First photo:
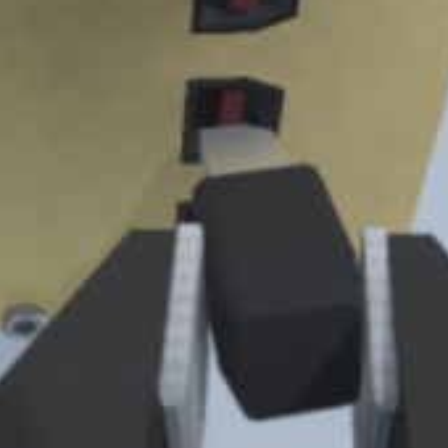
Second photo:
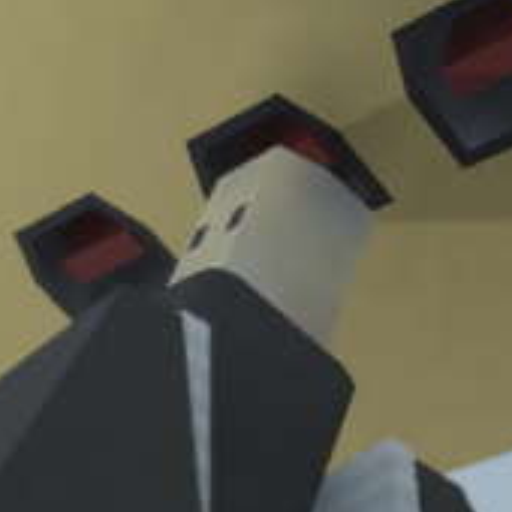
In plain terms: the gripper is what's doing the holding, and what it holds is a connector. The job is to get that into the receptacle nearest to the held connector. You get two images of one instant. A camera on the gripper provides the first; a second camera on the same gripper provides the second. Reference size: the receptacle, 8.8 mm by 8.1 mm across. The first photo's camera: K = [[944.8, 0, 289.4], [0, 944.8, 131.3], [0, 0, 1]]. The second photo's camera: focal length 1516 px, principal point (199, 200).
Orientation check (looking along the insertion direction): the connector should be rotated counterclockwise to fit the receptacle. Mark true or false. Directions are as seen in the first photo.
False
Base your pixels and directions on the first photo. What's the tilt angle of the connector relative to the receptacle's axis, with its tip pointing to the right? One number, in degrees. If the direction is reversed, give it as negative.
0.2
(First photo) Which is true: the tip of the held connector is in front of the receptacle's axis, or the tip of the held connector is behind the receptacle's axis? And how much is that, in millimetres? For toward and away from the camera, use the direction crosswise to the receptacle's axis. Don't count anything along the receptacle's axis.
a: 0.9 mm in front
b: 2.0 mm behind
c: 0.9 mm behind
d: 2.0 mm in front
b
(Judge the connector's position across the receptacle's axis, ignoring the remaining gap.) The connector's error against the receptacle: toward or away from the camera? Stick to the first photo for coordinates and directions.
Away
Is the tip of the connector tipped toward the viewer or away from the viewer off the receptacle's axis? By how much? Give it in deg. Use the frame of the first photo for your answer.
Away, 11.0°
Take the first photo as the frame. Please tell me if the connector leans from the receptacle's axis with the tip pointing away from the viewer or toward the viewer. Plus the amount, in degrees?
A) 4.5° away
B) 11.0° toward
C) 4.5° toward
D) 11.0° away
D
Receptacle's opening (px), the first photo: (232, 121)
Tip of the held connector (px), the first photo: (238, 159)
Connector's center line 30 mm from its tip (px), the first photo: (300, 361)
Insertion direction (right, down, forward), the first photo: [-0.24, -0.61, 0.75]
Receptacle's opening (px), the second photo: (278, 176)
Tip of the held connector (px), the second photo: (292, 197)
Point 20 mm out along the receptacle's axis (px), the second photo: (197, 399)
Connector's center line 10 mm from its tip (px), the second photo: (237, 323)
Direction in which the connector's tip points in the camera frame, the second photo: [0.34, -0.70, 0.62]
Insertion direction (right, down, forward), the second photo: [0.25, -0.60, 0.76]
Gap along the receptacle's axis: 3.6 mm
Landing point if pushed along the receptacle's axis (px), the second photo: (304, 162)
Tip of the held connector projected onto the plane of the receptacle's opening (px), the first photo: (231, 137)
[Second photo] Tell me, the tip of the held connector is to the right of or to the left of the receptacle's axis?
Right
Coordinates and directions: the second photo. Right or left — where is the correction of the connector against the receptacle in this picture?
Left
